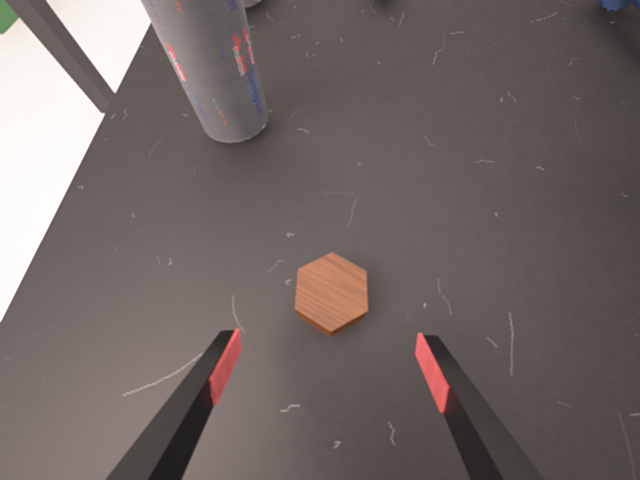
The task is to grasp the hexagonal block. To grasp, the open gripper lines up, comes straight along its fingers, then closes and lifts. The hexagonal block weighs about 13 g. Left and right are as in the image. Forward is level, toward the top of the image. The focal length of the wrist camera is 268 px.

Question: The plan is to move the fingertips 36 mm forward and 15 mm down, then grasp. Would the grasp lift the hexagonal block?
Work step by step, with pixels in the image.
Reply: Open fingertips: (258, 271) and (397, 273)
Their height above the table: 19 mm
Way in: clear.
The fingers overlap it by 7 mm from their tips.
Width at the pads: 35 mm
Once gripped, the pads press on it head-on.
Weight: about 13 g
Center of mass: (331, 294)
The pads can hold that.
Answer: Yes

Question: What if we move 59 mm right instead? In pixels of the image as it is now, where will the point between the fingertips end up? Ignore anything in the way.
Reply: (472, 340)

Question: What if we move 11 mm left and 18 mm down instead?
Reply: (305, 345)

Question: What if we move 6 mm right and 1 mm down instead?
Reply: (342, 341)
